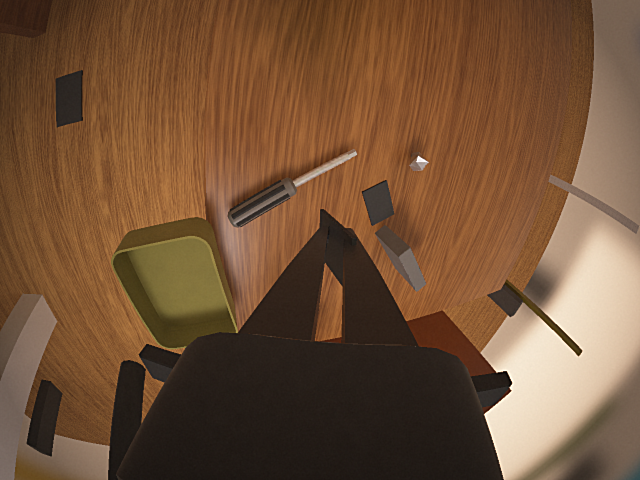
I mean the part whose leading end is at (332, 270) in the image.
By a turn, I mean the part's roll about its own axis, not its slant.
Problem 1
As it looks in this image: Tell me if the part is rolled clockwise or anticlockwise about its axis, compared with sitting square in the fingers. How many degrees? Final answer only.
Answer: Anticlockwise, 24 degrees

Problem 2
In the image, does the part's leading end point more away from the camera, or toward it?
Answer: Away
